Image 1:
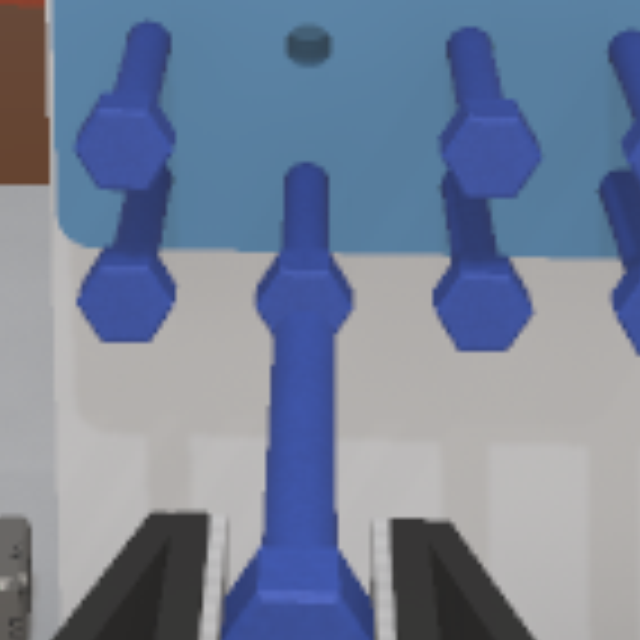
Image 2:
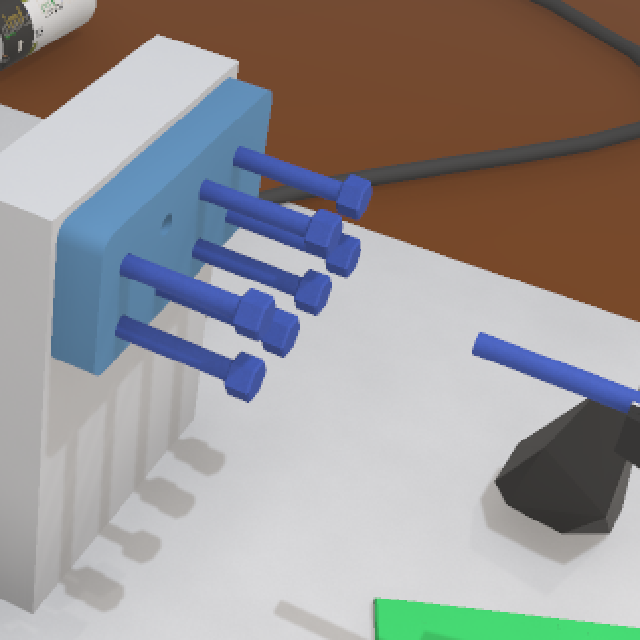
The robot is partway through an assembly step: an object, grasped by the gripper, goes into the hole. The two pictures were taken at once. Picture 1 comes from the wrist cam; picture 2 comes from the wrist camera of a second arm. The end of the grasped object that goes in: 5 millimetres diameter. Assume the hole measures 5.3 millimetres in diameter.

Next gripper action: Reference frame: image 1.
It's lined up and straight, so push it straight in.
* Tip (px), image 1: (304, 338)
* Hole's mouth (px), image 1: (308, 46)
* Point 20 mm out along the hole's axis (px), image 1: (307, 107)
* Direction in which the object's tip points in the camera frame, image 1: [0.05, -0.32, 0.95]
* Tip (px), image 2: (476, 342)
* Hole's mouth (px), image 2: (166, 225)
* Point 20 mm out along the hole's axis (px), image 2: (246, 255)
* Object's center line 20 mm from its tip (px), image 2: (568, 378)
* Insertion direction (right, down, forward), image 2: [-0.89, -0.33, 0.32]
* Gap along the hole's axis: 73.5 mm
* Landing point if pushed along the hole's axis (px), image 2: (166, 225)
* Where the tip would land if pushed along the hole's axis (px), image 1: (309, 47)

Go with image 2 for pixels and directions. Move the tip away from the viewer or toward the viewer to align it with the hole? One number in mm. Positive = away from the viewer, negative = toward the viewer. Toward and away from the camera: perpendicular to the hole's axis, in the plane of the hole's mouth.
-0.1
